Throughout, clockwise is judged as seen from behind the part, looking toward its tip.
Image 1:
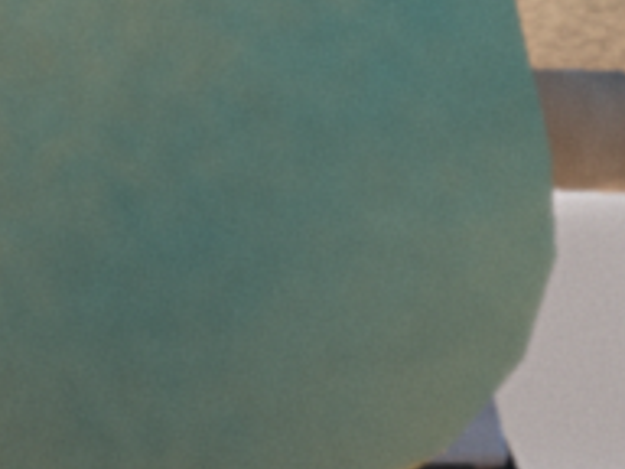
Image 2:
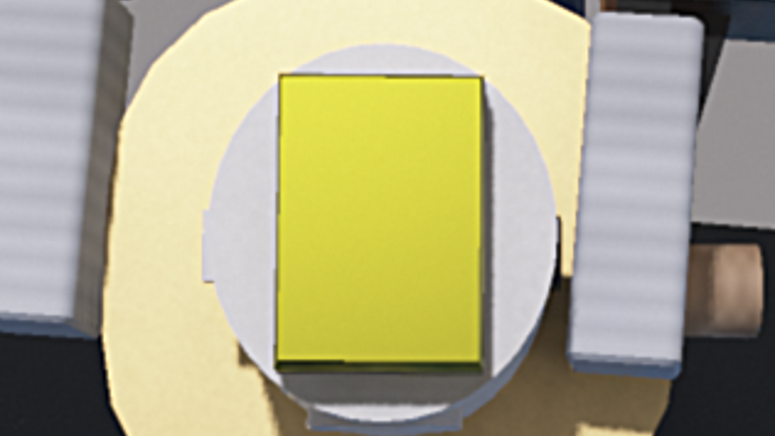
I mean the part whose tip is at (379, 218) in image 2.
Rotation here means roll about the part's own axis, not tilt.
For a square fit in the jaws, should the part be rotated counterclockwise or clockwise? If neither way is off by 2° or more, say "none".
Counterclockwise
